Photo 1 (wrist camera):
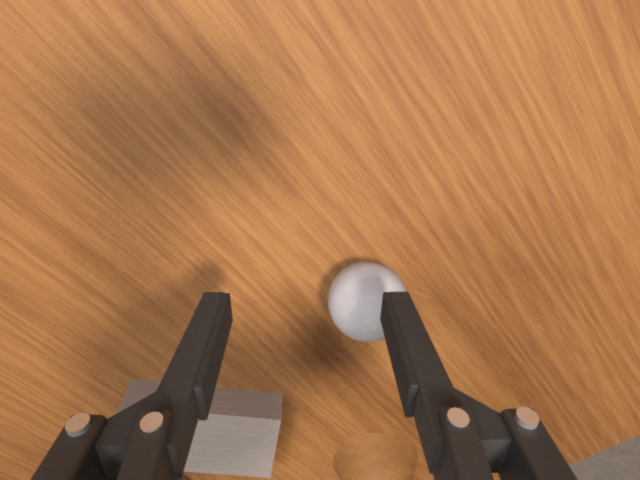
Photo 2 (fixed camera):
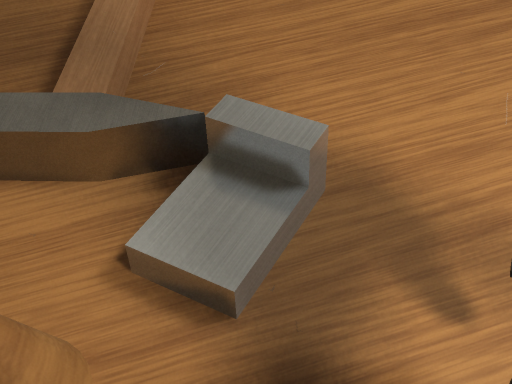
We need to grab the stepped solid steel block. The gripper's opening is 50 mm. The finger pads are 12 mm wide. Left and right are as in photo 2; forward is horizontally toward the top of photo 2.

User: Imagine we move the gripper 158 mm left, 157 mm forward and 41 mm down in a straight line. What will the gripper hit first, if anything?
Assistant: The stepped solid steel block
